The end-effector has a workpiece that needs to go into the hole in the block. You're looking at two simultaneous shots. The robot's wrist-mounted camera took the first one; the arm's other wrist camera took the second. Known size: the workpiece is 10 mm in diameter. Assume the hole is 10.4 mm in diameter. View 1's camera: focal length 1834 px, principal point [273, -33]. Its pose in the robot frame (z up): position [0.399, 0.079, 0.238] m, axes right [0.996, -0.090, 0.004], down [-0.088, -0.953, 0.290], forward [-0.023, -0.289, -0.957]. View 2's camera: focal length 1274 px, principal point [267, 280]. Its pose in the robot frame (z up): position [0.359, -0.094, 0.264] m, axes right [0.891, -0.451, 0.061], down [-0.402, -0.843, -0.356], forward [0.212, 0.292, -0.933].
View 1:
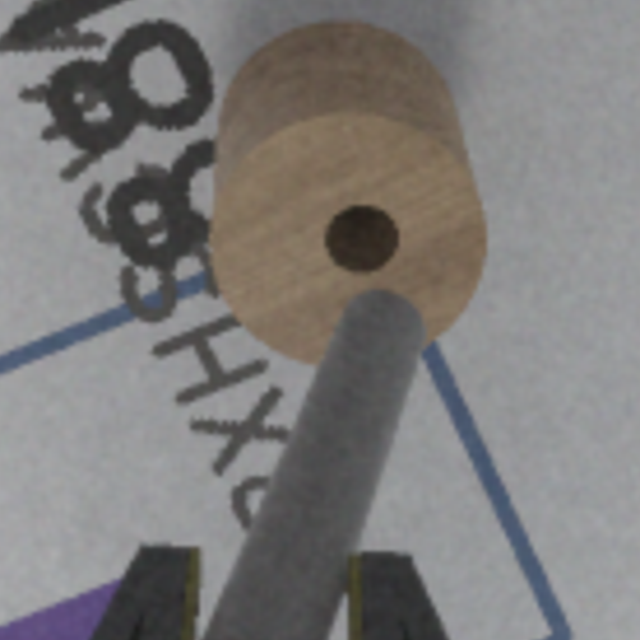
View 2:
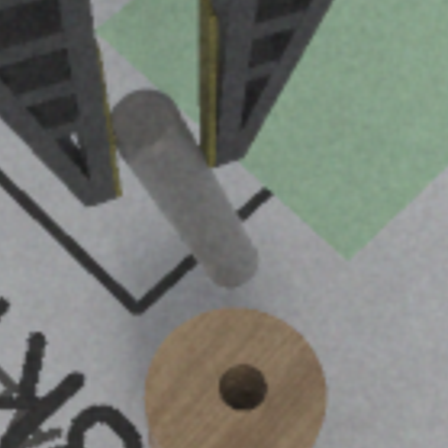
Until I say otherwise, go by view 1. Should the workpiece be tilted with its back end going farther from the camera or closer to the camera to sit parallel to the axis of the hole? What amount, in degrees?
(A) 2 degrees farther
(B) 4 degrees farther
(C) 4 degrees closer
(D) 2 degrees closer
A
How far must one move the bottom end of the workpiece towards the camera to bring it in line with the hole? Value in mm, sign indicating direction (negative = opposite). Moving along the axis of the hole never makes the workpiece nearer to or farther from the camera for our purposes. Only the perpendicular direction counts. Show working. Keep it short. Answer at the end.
View 1: leading end at [384, 326], hole at [361, 239]
View 2: leading end at [232, 263], hole at [242, 387]
Let g be the gap along the axis, d the offset away from view 1's camera, and s the offset to the right in view 1
s ≈ 1.5 mm
In view 1 it looks 9.9 mm out along the axis: 0.43 g + 0.9 d - 0.01 s = 9.9
In view 2 it looks 21.9 mm out along the axis: 0.28 g - 0.77 d + 0.58 s = 21.9
Solving: g = 45.6 mm, d = -10.7 mm
So: -10.7
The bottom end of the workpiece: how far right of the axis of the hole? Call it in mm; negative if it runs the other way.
+1.5
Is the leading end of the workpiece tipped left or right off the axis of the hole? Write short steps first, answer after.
Leading end at [384, 326]
50 mm back along its center line: [286, 586]
If it were straight, that would be at [419, 599]
The difference has a component of 130.4 px left
At about 11.36 px/mm, that's 130.4 / 11.36 = 11.5 mm
Its back end leans asin(11.5 / 50) = 13° that way, so its leading end points right
So: right
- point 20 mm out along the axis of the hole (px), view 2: [247, 359]
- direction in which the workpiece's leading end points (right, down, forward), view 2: [0.16, 0.28, 0.95]
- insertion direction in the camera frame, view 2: [-0.06, 0.36, 0.93]
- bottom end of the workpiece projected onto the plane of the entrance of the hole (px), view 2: [225, 341]
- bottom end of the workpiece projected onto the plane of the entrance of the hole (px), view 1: [363, 166]
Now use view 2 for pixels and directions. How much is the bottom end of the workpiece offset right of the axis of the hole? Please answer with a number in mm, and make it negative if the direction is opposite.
-5.0
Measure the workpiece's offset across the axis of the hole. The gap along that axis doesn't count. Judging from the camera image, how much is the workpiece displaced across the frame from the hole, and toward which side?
5.0 mm toward the left
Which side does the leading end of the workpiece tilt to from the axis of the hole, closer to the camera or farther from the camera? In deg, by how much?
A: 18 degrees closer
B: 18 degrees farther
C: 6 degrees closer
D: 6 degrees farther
D
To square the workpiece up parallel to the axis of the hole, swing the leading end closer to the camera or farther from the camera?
closer
